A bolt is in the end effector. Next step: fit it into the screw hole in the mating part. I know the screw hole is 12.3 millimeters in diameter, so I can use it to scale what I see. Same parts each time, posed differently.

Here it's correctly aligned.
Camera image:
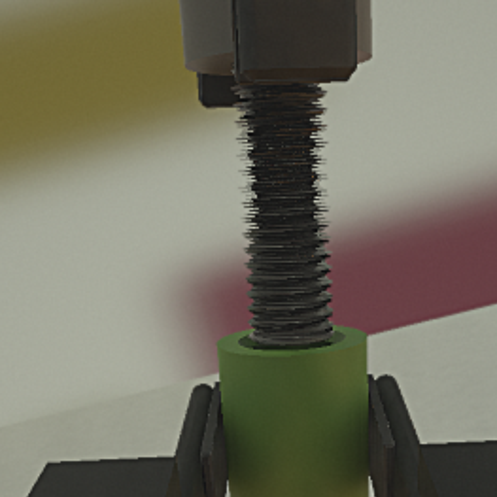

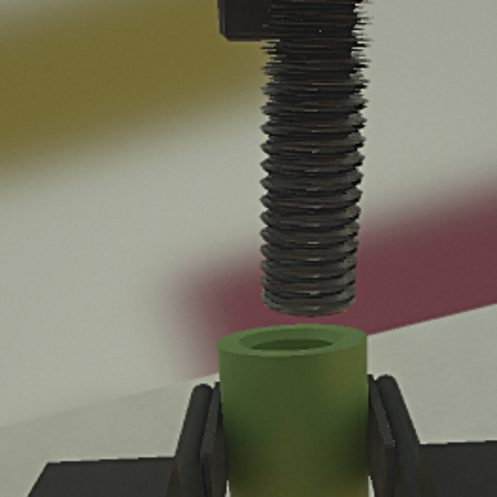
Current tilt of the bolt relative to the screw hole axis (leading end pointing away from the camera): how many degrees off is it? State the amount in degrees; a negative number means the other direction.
11

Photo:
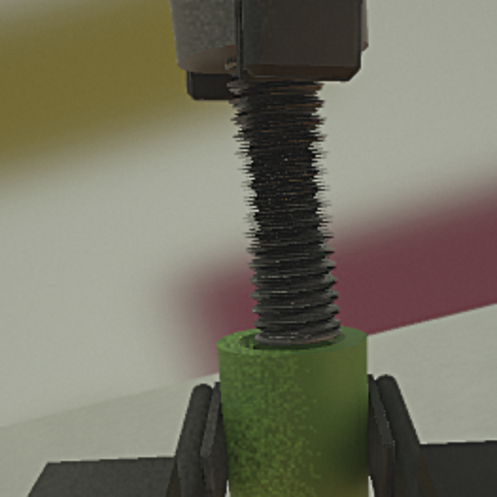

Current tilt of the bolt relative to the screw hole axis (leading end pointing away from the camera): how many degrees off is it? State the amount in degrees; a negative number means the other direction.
-1

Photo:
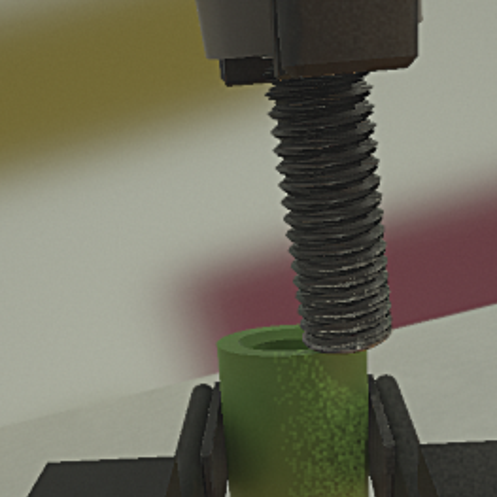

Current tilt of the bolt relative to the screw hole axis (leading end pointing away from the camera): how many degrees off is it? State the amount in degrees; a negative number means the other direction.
12

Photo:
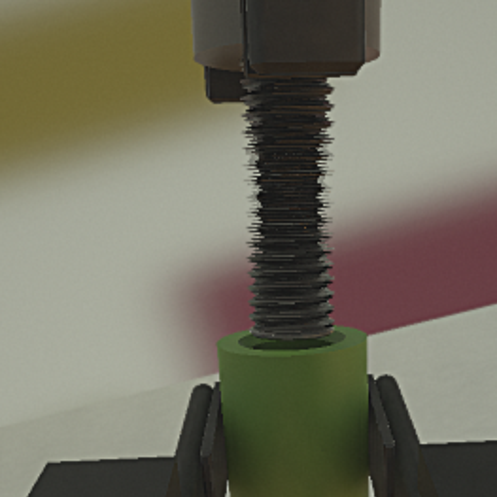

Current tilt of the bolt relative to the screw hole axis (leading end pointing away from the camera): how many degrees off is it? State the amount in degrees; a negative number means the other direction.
-1

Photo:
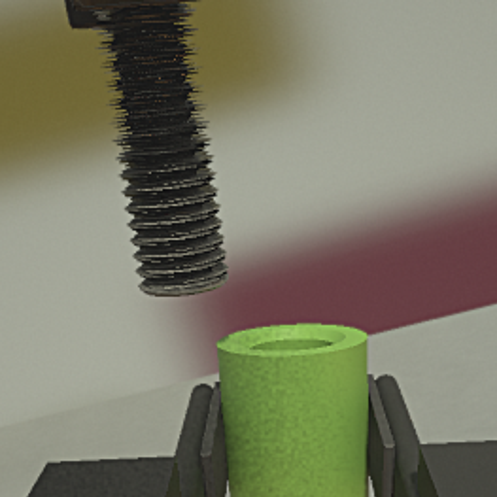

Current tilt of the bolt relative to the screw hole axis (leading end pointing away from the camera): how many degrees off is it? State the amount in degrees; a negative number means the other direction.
7

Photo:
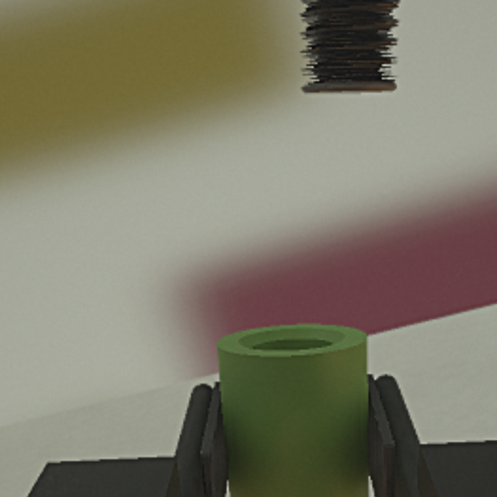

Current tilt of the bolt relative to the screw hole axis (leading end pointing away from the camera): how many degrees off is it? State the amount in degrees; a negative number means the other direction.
4

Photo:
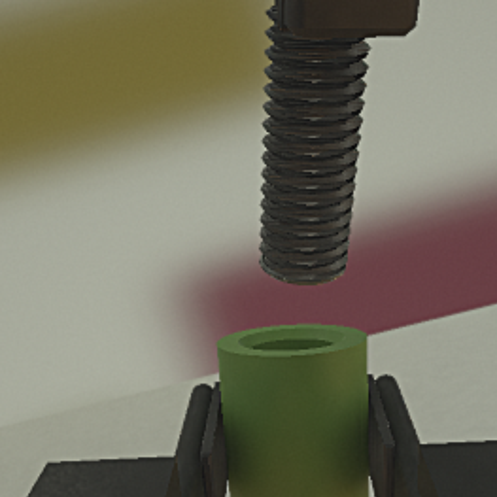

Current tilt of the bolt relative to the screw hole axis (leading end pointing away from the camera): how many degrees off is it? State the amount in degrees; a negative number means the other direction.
20
